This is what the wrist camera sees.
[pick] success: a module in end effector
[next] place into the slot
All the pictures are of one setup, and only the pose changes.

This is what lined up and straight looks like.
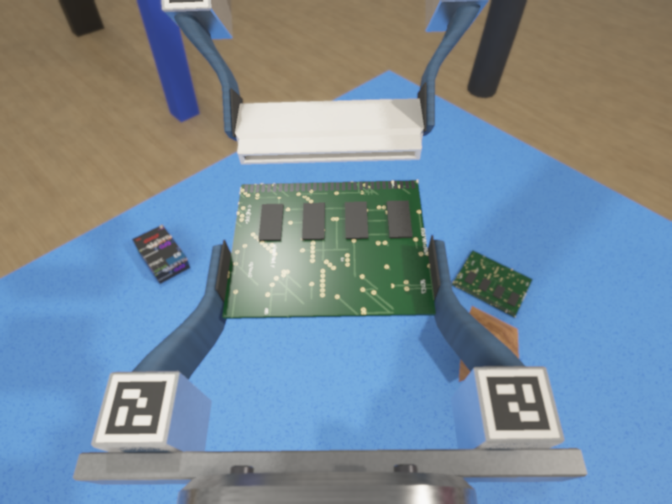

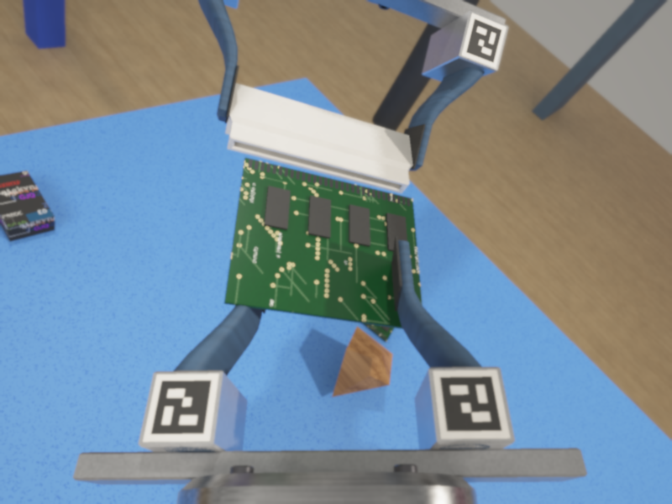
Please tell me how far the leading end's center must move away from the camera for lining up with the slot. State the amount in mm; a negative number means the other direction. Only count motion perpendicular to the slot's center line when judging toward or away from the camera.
0.5

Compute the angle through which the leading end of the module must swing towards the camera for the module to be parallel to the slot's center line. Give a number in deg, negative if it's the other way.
-3

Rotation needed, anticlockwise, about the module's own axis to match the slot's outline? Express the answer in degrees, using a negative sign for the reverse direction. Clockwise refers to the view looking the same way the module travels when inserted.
0

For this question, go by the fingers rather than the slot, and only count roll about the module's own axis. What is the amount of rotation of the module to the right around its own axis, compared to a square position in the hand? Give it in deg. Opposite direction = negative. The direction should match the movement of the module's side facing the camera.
23

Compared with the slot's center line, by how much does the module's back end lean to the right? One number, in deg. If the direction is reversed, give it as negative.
-1

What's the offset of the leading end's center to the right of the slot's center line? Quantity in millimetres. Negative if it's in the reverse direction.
3.8

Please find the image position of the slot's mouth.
[322, 167]

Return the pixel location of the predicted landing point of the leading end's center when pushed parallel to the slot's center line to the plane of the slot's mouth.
[333, 167]

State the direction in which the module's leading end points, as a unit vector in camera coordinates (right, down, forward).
[0.01, -0.88, 0.48]

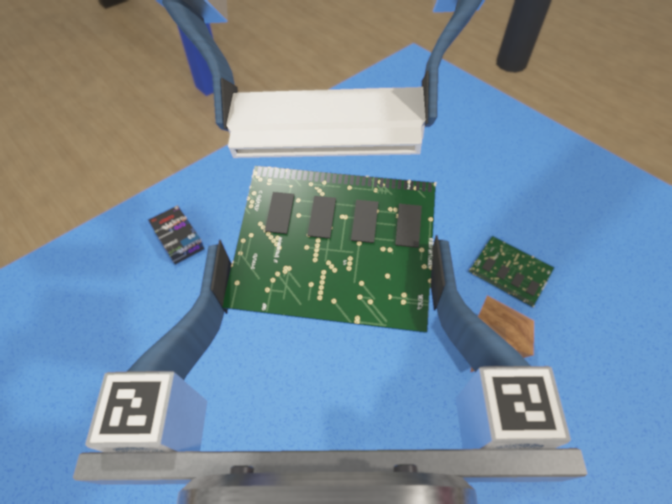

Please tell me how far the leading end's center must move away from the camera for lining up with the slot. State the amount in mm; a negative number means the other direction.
-1.2

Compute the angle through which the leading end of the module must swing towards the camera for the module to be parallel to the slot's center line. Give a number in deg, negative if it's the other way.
-7

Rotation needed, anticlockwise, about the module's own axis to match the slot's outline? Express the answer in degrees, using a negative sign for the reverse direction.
2

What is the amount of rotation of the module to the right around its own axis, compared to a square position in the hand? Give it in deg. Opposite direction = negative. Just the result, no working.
-1

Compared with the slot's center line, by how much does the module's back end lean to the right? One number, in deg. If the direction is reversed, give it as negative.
-5

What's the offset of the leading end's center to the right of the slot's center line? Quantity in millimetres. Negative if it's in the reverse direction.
7.3

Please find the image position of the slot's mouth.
[323, 150]

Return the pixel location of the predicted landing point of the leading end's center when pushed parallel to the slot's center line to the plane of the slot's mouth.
[344, 154]

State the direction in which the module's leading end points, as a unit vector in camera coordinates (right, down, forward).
[0.13, -0.92, 0.36]
